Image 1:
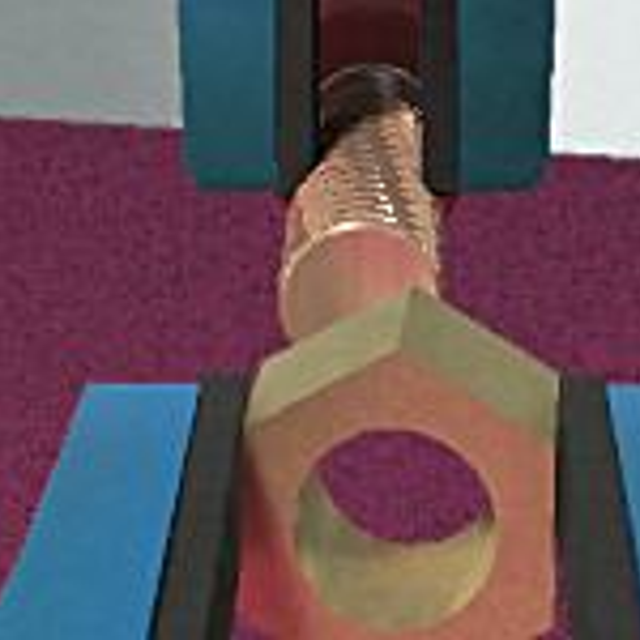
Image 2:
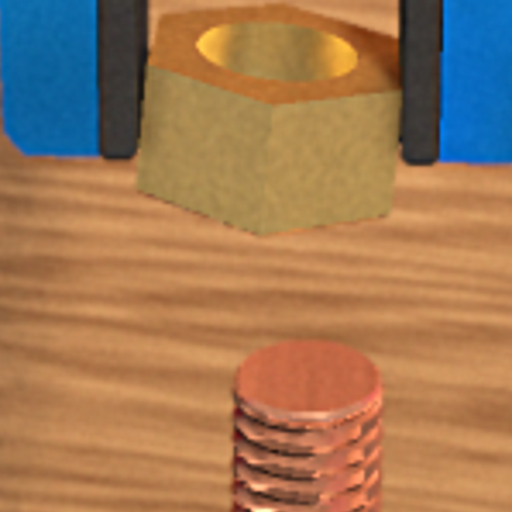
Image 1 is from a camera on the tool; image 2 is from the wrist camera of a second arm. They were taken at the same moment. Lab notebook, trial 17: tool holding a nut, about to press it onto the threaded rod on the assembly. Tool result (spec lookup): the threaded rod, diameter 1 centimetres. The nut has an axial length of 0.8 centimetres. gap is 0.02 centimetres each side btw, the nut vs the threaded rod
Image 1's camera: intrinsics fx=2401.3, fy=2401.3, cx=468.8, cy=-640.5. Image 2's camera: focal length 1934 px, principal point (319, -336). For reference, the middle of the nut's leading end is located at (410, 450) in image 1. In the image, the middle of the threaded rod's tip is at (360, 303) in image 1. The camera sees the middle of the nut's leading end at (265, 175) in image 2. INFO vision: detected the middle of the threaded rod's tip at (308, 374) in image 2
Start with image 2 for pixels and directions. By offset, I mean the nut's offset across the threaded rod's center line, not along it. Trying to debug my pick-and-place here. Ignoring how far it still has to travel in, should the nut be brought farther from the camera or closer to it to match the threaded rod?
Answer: Closer
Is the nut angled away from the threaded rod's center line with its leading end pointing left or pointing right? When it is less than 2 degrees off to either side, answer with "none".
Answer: left
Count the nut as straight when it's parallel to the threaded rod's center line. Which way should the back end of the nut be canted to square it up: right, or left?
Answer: It should be canted left.
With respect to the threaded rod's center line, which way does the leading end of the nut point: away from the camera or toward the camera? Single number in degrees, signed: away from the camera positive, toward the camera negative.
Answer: 0
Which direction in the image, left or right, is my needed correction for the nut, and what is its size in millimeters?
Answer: Right, 2.9 mm
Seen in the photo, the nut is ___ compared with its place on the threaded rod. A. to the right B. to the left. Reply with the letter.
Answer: B
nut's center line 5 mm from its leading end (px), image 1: (401, 495)
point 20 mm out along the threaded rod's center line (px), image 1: (351, 469)
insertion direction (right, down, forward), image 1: [-0.02, -0.03, 1.00]
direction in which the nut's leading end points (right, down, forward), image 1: [0.07, -0.02, 1.00]
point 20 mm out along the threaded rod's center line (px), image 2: (312, 75)
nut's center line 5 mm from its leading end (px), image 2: (272, 102)
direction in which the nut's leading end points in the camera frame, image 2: [-0.10, 0.98, 0.16]
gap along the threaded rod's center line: 12.1 mm
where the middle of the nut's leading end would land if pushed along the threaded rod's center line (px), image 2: (263, 351)
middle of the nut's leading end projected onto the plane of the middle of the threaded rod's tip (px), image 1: (410, 351)
